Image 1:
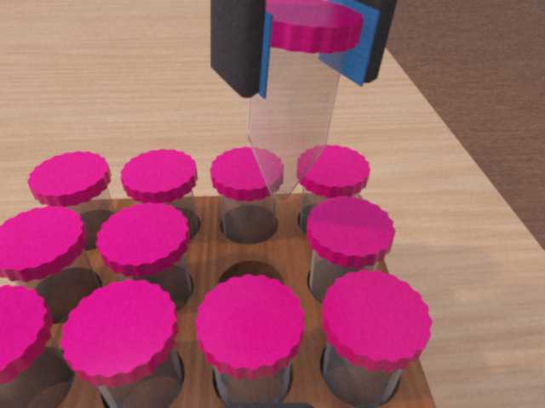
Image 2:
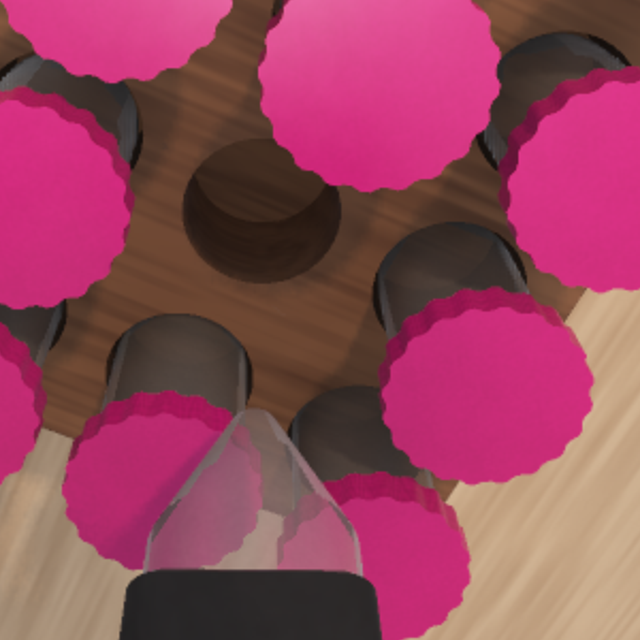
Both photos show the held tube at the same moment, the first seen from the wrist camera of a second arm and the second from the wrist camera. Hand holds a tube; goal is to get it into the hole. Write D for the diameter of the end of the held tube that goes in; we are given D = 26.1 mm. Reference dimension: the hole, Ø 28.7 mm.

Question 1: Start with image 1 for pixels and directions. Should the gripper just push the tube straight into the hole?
Not yet. Tilt the tube's rear end 5° to the left and 3° nearer to the camera, pivoting on its tip. Move the tube 12 mm to the left and 5 mm nearer to the camera. Then guide it straight in.
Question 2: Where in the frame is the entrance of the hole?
(250, 285)
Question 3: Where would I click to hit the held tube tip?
(279, 194)
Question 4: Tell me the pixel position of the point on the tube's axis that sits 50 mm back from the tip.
(297, 55)
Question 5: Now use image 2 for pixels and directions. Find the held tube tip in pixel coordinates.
(254, 426)
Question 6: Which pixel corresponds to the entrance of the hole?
(261, 213)
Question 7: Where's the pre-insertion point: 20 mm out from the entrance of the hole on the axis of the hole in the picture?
(261, 263)
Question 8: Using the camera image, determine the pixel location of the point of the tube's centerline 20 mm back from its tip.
(253, 535)
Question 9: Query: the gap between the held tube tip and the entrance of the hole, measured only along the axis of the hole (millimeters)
46 mm
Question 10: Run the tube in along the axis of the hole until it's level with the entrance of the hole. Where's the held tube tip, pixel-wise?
(256, 274)
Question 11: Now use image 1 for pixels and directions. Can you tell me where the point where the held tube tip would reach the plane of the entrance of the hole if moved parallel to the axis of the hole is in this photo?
(277, 276)
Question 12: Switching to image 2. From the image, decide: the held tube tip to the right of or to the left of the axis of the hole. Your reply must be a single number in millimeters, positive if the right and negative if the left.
-1
